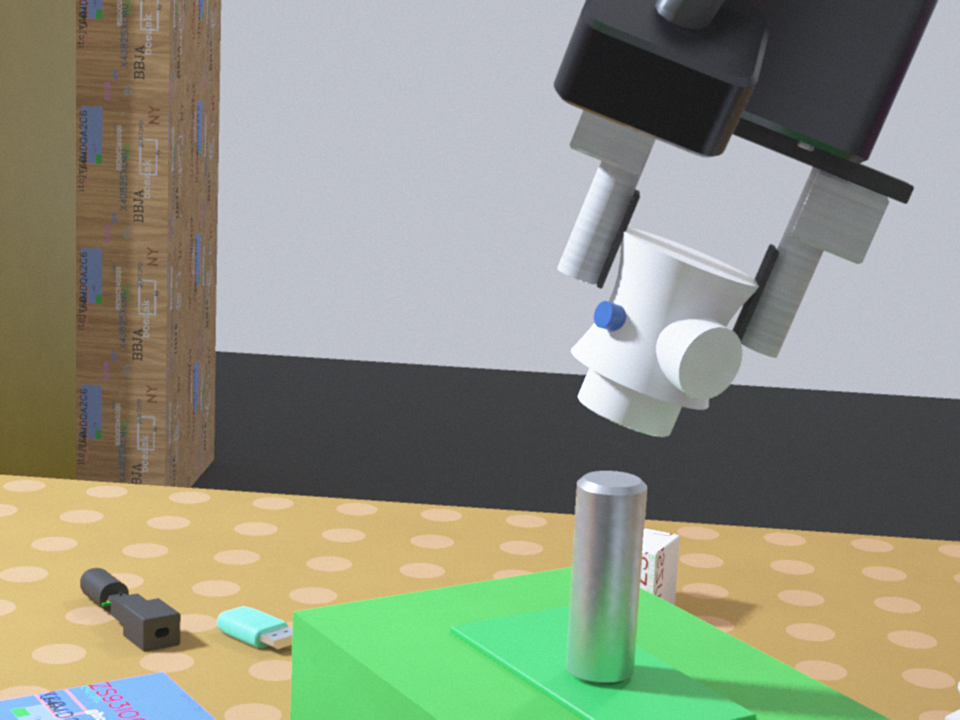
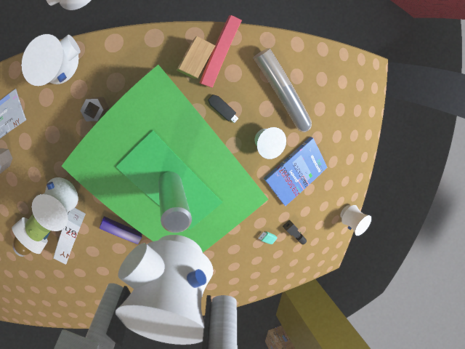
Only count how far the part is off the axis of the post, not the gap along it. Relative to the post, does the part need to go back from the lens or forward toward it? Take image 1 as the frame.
Forward toward the lens, 11.1 mm.

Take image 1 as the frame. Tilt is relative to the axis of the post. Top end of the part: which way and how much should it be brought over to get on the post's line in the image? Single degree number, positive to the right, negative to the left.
-19°

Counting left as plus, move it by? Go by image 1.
2.2 mm

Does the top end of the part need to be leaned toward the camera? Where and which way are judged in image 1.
Yes

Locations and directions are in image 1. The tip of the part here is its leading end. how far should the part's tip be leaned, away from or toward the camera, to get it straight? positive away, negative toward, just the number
+2°

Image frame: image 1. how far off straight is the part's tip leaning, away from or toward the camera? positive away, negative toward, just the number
-2°
